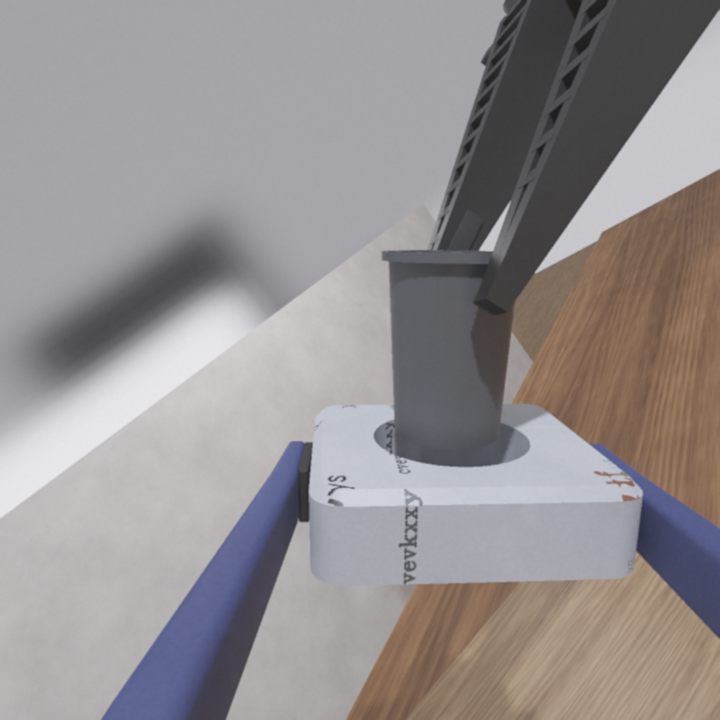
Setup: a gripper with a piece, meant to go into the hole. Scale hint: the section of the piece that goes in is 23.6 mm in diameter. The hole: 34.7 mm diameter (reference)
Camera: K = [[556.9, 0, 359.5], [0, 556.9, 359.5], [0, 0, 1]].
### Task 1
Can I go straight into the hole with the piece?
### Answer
Yes. It's lined up and straight, so guide it straight in.
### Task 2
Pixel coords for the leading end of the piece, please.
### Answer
[445, 430]
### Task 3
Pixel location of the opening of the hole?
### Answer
[450, 436]
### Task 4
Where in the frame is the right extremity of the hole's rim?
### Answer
[529, 441]
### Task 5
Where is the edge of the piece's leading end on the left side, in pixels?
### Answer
[394, 427]
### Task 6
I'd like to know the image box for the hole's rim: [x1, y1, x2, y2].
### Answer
[373, 413, 530, 467]
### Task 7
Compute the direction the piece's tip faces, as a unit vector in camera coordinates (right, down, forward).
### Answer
[-0.01, 0.98, 0.21]
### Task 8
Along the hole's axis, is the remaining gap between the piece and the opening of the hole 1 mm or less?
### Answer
Yes
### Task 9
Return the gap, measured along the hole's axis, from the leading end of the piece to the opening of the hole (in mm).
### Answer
1 mm
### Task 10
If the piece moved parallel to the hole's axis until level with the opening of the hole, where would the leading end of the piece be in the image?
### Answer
[445, 433]
